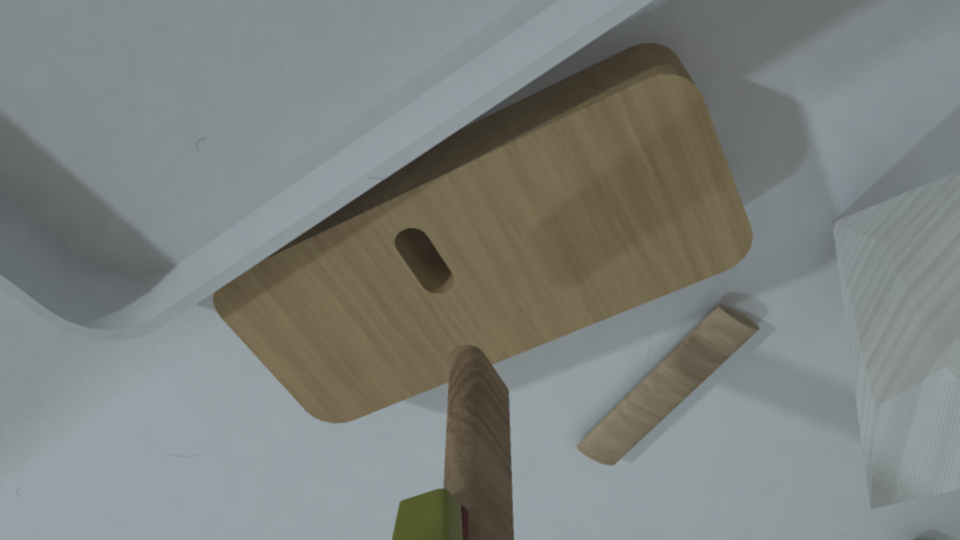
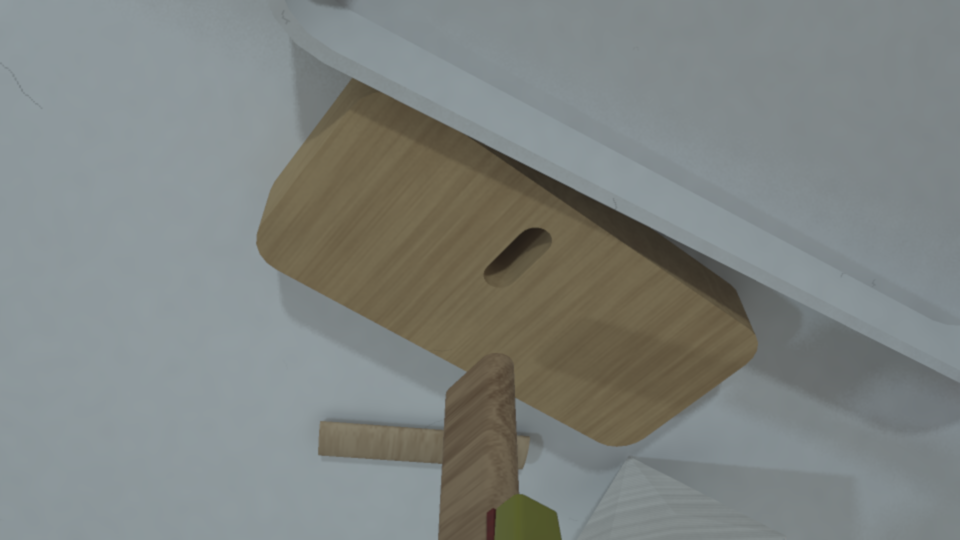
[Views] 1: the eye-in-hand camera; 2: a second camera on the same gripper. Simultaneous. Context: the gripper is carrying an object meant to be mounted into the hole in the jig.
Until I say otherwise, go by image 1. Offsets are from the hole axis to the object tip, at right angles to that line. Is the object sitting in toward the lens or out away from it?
out

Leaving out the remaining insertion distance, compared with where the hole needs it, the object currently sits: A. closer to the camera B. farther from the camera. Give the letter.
B

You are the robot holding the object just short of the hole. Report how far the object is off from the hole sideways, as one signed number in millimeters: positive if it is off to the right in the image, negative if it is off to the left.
+9.6 mm

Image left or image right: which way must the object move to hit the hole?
Image left

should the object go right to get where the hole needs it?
no

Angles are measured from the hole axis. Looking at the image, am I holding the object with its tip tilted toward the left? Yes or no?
No

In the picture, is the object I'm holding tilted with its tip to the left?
No
